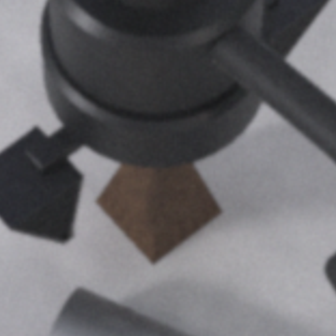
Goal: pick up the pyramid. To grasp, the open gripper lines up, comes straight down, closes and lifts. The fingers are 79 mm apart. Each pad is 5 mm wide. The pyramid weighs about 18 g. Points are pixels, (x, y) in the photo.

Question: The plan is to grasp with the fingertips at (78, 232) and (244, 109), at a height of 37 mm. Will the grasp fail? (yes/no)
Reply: no
